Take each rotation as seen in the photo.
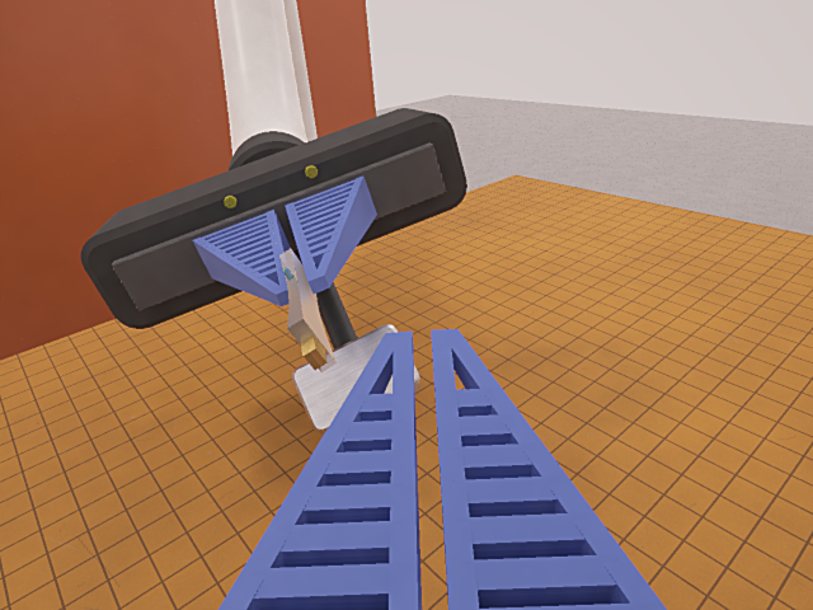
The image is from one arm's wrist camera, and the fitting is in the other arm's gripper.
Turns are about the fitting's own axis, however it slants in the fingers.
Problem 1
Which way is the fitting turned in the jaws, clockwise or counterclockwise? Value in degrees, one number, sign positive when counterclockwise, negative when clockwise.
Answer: 12

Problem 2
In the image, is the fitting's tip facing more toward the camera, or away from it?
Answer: toward
